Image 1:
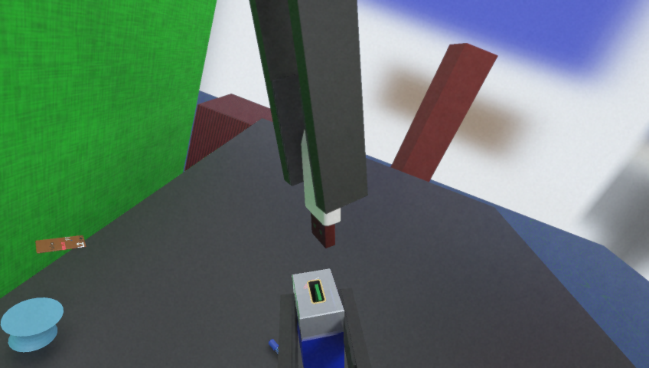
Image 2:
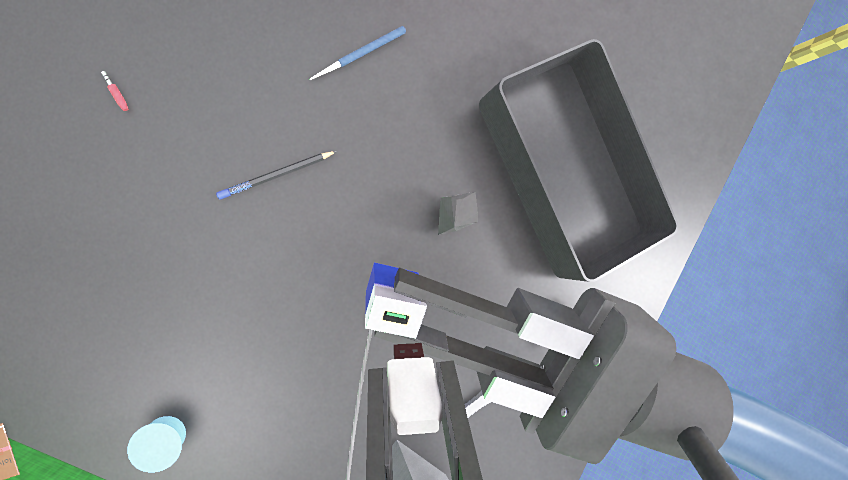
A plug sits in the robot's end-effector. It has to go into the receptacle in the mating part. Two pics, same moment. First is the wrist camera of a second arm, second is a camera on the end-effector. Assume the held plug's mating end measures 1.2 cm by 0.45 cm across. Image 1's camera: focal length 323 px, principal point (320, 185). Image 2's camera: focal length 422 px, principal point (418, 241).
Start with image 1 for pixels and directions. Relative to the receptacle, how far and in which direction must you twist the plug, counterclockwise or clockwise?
Twist it 16.5° clockwise.
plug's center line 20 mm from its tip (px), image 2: (411, 378)

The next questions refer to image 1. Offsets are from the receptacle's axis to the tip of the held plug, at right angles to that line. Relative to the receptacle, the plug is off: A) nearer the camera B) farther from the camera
A

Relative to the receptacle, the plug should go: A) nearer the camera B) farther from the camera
B
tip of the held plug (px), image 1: (323, 239)
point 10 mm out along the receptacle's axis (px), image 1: (315, 274)
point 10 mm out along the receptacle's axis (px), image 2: (397, 328)
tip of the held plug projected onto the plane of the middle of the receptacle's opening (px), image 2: (402, 312)
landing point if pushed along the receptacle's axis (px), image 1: (325, 293)
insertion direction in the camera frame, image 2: [-0.11, -0.35, 0.93]
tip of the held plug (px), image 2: (407, 347)
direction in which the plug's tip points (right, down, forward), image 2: [-0.10, -0.35, 0.93]
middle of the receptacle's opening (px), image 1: (316, 291)
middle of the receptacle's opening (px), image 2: (395, 317)
